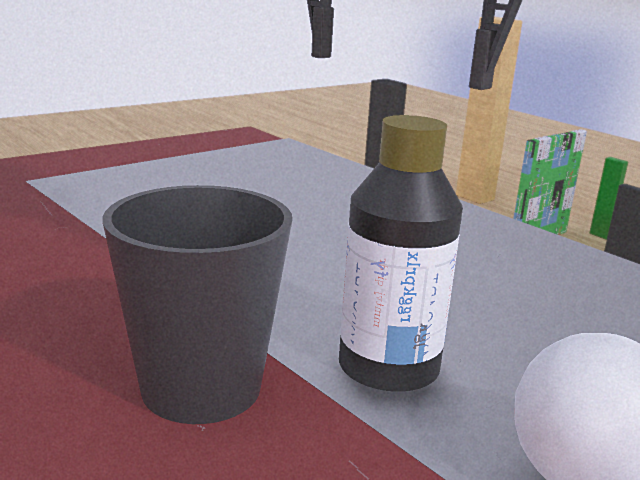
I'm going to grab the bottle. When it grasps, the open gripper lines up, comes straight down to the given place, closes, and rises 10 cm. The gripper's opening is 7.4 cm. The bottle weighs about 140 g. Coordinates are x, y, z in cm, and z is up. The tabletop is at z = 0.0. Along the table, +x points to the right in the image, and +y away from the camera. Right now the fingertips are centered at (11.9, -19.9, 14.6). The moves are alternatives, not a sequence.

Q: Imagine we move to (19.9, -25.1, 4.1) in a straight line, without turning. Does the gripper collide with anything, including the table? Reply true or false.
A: true

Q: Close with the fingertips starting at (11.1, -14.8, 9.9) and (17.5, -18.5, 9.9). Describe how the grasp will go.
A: The fingers miss it, and close on air.

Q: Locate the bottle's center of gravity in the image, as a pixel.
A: (399, 268)

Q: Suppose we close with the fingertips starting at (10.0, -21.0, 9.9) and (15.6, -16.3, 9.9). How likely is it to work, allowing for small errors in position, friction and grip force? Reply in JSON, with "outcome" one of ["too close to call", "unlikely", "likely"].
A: {"outcome": "likely"}

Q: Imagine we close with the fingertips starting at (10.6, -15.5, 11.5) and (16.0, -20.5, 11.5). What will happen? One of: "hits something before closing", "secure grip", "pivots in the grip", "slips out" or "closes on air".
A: secure grip

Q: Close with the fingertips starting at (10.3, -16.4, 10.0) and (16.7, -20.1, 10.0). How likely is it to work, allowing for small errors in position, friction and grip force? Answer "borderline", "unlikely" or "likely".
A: likely

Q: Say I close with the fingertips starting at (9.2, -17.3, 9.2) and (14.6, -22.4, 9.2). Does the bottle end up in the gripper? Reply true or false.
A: false

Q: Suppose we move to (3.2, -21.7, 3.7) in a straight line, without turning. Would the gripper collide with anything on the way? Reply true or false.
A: true

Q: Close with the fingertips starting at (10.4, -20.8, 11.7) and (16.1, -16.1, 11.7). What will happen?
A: It's held firmly, and lifts cleanly.

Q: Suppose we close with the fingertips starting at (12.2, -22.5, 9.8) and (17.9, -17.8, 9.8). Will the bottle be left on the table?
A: Yes.

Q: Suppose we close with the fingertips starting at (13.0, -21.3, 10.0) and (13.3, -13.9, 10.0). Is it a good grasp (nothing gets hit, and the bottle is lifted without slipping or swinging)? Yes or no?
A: Yes

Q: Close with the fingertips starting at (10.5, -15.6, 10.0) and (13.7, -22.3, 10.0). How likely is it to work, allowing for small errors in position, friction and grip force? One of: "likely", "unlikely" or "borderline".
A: borderline

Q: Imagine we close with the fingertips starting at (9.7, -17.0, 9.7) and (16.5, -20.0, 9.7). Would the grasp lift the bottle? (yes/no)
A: yes
